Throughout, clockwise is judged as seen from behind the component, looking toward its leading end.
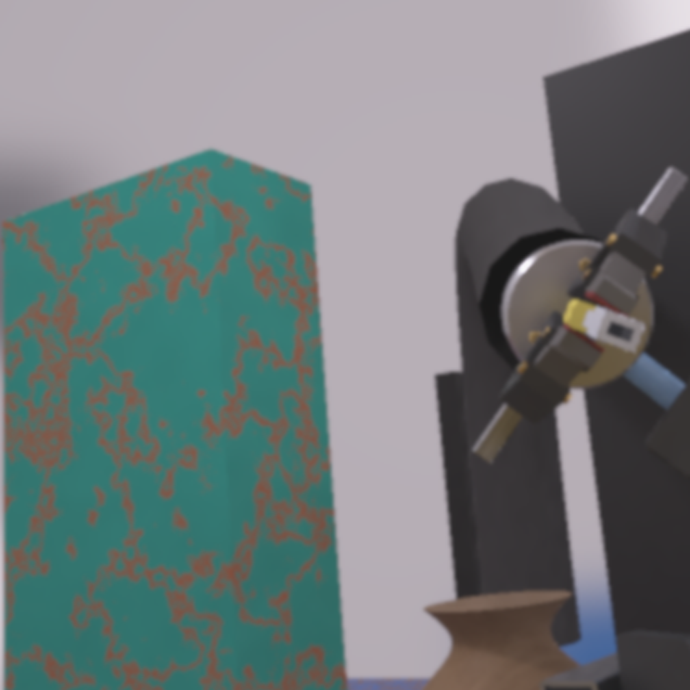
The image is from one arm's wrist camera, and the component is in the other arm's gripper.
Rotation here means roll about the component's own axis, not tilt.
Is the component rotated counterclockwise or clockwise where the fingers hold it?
Clockwise
